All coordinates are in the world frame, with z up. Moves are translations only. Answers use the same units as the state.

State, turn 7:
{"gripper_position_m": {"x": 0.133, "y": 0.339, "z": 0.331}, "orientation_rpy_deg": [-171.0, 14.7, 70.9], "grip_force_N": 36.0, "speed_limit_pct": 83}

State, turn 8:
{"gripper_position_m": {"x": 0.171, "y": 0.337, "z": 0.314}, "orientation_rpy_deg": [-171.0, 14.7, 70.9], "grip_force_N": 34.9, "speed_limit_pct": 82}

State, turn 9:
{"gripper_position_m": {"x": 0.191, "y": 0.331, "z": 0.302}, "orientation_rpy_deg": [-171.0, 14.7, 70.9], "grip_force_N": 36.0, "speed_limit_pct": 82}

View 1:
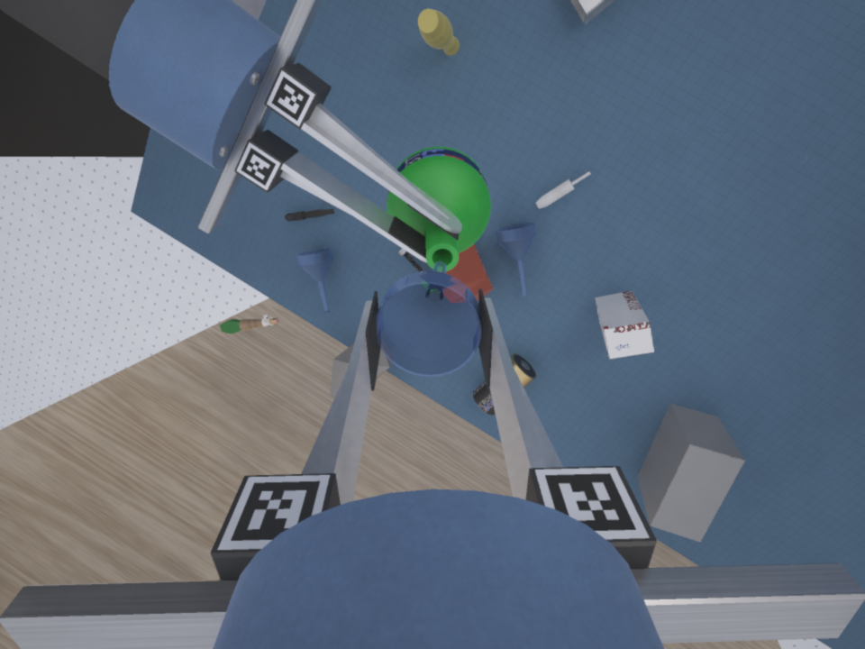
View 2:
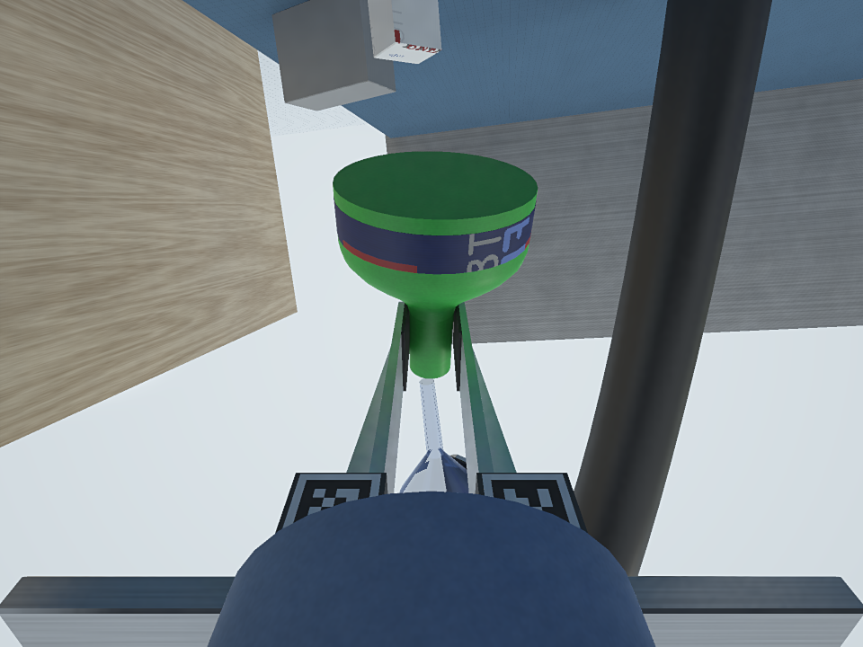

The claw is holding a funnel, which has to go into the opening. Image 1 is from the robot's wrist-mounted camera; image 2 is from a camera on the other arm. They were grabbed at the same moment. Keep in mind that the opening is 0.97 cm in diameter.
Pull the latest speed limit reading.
82%

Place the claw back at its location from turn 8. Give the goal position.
{"x": 0.171, "y": 0.337, "z": 0.314}
